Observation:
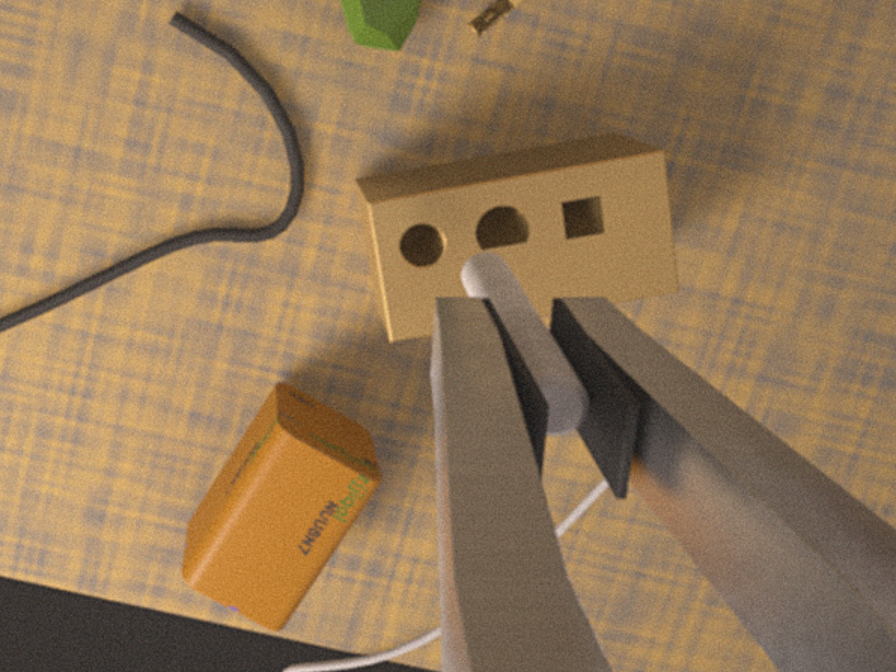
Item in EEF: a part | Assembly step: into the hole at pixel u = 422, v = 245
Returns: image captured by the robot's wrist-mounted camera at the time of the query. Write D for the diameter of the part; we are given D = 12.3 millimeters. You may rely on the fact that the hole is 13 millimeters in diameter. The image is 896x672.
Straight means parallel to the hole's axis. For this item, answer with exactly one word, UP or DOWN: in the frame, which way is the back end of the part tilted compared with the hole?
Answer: DOWN
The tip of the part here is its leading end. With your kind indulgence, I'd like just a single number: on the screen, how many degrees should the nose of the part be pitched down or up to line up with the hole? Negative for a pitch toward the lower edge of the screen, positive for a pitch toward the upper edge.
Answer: -2°
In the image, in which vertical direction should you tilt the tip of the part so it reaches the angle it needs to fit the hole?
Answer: Down
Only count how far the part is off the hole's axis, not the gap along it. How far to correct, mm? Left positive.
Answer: 11 mm
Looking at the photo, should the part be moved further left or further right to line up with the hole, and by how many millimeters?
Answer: Further left, 11 mm
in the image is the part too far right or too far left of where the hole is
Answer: too far right
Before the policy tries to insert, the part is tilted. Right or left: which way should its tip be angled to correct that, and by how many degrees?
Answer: Left, 4 degrees
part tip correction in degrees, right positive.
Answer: -4
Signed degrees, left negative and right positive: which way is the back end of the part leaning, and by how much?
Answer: -4°
